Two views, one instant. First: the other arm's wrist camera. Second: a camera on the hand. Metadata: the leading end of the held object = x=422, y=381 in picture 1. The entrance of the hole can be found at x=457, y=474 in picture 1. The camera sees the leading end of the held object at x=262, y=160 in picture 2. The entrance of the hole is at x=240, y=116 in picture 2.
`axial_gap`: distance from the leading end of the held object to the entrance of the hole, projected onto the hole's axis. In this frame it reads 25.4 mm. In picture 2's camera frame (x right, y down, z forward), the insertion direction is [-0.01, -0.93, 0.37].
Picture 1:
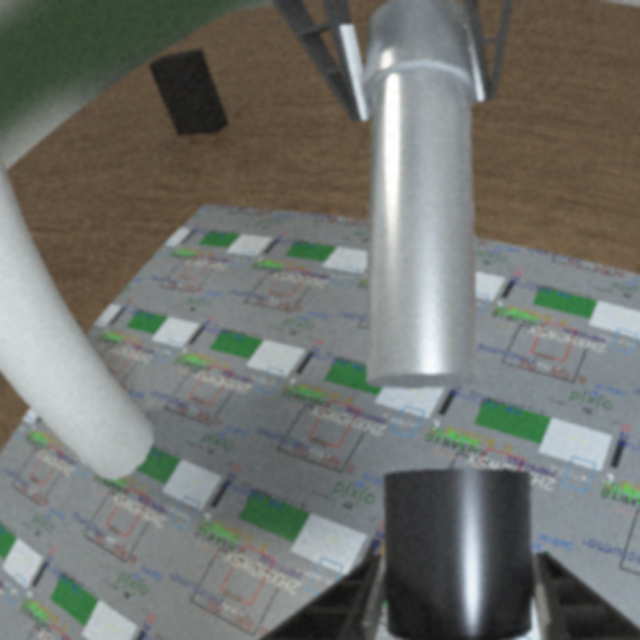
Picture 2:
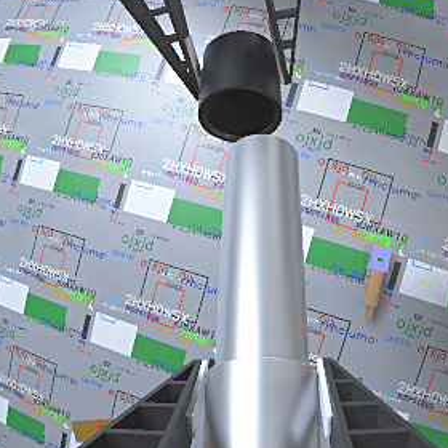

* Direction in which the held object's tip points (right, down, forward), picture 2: [0.01, -0.89, 0.46]
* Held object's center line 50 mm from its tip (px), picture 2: x=262, y=262
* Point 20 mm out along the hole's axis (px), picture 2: x=239, y=150
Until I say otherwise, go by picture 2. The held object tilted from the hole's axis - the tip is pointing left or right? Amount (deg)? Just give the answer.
Right, 1°
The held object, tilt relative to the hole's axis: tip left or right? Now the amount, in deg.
Right, 1°
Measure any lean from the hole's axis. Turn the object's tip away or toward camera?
toward
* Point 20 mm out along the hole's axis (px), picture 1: x=456, y=398
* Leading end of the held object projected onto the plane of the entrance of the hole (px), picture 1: x=423, y=476
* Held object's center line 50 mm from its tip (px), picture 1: x=421, y=210
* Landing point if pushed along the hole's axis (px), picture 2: x=261, y=116
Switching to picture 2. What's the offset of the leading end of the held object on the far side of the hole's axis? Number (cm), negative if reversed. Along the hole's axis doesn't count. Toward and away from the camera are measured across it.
0.01
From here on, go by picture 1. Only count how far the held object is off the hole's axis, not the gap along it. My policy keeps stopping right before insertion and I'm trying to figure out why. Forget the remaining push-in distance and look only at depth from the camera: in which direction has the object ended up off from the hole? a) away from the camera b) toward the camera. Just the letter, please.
a
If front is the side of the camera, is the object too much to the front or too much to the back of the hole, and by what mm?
Too much to the back, 2.9 mm.
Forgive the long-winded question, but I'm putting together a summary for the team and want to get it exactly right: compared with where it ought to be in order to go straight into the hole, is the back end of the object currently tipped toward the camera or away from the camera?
Toward
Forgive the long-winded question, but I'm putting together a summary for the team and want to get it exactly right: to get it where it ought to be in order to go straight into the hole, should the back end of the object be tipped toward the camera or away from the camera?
Away
